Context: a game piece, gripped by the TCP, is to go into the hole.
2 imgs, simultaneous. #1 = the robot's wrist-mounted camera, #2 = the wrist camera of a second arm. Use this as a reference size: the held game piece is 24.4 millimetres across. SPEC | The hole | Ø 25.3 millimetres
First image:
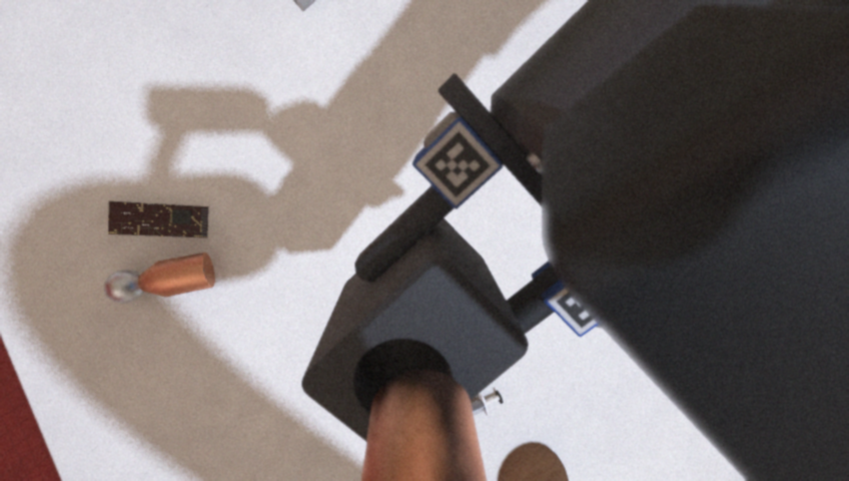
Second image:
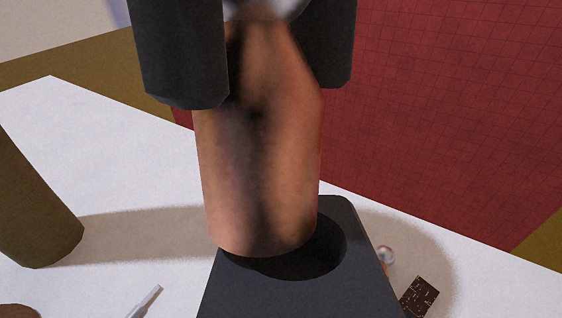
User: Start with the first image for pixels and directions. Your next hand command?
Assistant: Shift the game piece 4.7 mm to the left and 4.9 mm nearer to the camera. Then guide it straight in.
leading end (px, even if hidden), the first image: (421, 412)
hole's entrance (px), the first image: (403, 383)
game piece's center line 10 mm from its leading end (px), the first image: (422, 444)
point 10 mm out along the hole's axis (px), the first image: (401, 410)
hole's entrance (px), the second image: (291, 236)
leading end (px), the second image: (262, 220)
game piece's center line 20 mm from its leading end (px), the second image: (260, 136)
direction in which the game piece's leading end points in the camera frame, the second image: [0.00, 0.92, 0.39]
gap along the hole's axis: 4.7 mm
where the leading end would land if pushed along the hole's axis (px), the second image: (263, 236)
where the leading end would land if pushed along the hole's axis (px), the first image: (421, 399)
